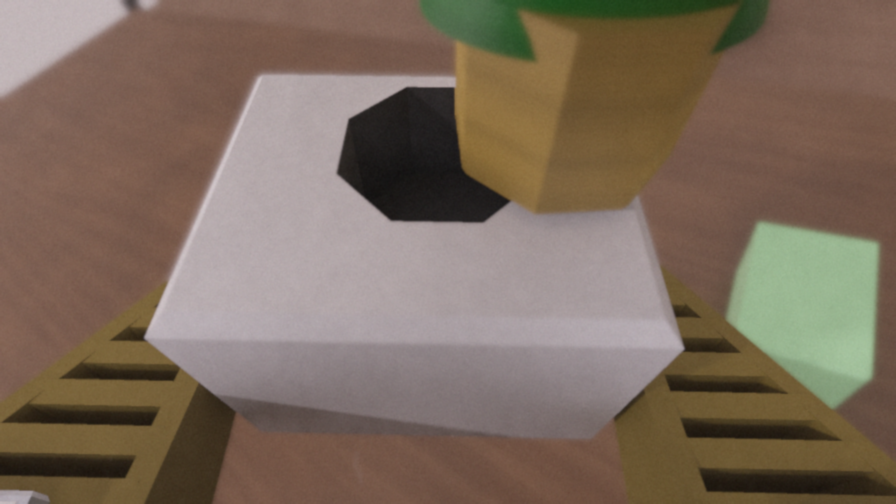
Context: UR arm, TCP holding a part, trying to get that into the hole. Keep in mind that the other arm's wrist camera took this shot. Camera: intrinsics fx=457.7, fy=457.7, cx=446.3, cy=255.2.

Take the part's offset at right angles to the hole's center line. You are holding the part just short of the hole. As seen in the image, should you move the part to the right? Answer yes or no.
No
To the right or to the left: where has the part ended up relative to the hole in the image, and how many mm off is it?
To the right, 13 mm
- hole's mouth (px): (440, 146)
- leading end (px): (555, 141)
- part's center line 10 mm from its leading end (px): (576, 57)
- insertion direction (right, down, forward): [0.00, 0.58, 0.82]
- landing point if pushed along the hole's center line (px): (553, 148)
